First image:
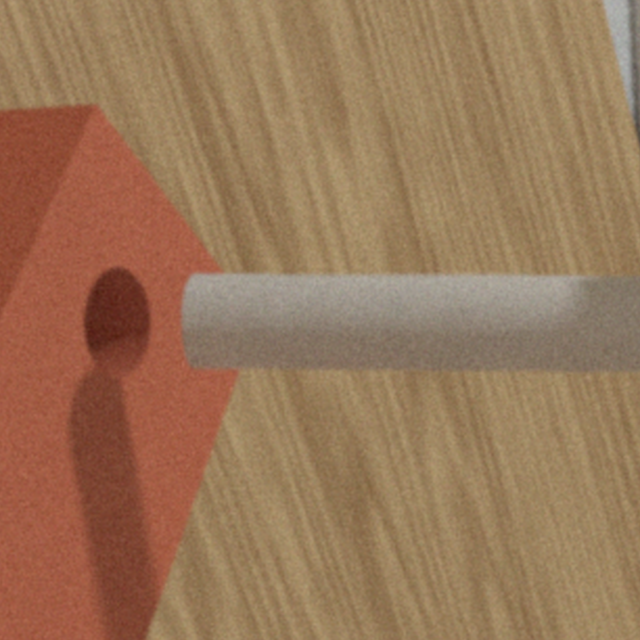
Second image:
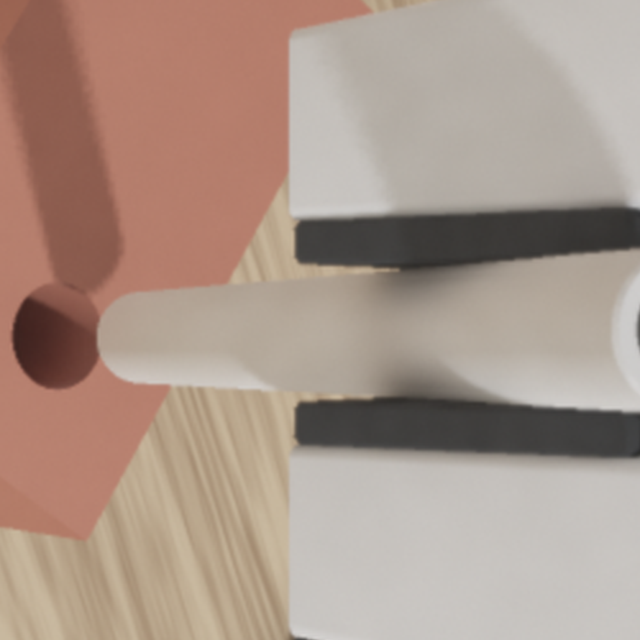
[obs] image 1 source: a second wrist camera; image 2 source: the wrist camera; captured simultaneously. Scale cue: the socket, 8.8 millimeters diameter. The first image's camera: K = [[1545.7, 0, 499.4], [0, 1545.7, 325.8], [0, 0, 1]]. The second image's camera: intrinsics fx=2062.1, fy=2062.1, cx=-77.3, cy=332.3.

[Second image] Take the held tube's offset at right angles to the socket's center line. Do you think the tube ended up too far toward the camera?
No

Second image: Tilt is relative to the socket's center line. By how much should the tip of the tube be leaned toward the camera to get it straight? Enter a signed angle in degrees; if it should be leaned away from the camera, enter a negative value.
17°

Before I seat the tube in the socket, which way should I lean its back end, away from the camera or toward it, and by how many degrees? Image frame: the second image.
Away from the camera, by 17 degrees.

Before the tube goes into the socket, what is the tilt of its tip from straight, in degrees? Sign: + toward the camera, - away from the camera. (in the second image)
-17°
